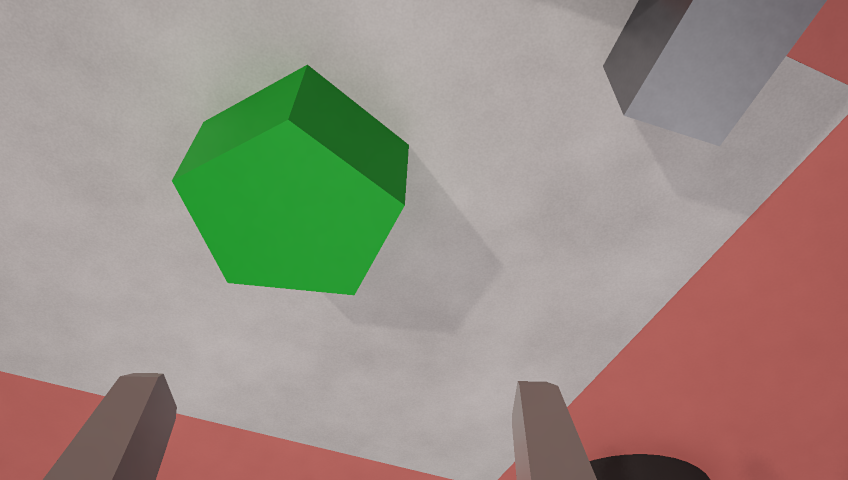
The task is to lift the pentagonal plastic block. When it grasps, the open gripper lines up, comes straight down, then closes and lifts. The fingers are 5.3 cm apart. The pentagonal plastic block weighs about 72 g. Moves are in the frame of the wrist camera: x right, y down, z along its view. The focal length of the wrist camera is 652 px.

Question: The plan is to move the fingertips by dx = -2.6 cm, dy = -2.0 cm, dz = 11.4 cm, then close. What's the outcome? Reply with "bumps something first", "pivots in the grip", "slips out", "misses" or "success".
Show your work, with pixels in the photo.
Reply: Open fingertips: (225, 250) and (386, 253)
Their height above the table: 1.3 cm
Way in: clear.
The fingers overlap it by 1.8 cm from their tips.
Width at the pads: 4.2 cm
Once gripped, the pads press on it about 20° from head-on.
Weight: about 72 g
Center of mass: (299, 189), 2.6 cm horizontally from the middle of where it's gripped
The pads can hold that.
Answer: success

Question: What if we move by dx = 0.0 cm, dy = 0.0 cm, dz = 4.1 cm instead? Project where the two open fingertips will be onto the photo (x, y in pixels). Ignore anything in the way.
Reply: (242, 346) and (486, 351)
